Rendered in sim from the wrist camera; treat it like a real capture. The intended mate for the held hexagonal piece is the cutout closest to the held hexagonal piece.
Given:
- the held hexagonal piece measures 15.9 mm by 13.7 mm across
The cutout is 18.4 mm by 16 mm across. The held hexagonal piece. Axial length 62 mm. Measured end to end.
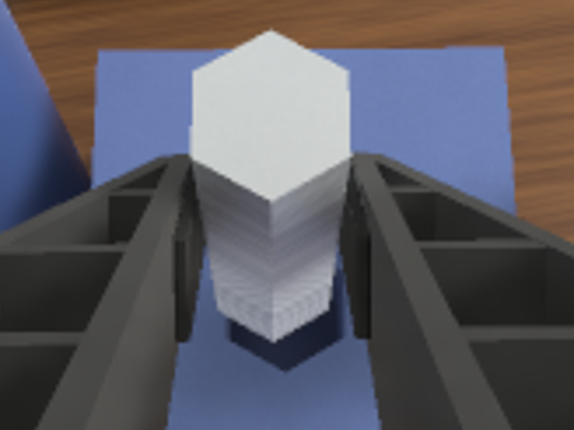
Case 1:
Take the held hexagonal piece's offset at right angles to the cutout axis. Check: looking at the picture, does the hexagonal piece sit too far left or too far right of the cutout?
Too far left
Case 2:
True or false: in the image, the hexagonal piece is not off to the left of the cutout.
False
